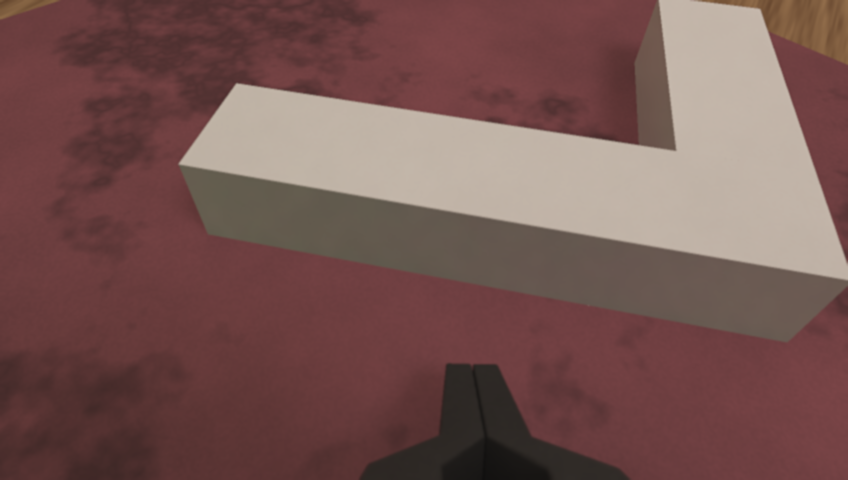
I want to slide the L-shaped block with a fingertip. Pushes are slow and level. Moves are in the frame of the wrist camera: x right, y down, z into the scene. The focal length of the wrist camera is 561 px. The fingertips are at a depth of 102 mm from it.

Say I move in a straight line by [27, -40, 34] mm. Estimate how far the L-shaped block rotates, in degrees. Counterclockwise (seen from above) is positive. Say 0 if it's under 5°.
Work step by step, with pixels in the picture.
The push goes from [470, 398] to [571, 192].
In the picture, it goes mostly up.
The center of mass is at [578, 166]. Projected to the push's height, it's at [573, 179].
The push's line passes through the center of mass.
Pushing up, through the center of mass, slides it with almost no turn.
Answer: 0

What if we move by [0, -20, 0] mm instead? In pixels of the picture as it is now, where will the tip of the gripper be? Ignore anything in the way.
[470, 287]

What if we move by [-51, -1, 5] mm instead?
[201, 384]
